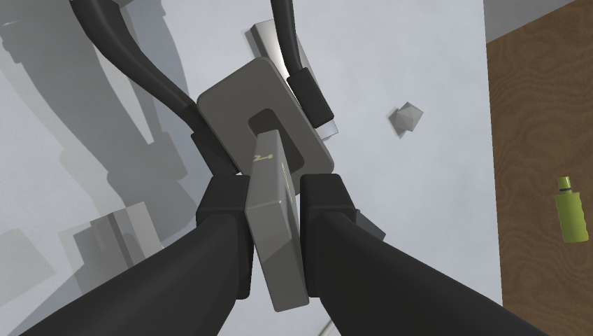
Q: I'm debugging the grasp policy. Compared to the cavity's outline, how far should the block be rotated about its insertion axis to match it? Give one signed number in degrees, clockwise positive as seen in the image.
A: -18°

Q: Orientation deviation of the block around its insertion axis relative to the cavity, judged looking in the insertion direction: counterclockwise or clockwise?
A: clockwise

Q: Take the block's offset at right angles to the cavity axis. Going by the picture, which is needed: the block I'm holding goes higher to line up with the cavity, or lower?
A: higher

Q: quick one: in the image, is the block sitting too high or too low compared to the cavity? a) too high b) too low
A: b

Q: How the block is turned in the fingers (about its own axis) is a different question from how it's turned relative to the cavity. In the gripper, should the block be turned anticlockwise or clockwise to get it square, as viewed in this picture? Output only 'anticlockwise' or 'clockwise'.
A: clockwise

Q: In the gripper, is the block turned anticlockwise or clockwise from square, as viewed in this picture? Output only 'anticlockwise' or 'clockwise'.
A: anticlockwise

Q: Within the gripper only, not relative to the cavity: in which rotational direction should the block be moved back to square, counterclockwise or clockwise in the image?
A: Clockwise

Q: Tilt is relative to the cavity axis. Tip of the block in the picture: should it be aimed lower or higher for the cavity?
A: lower

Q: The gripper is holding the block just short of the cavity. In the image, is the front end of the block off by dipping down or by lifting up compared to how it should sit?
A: up
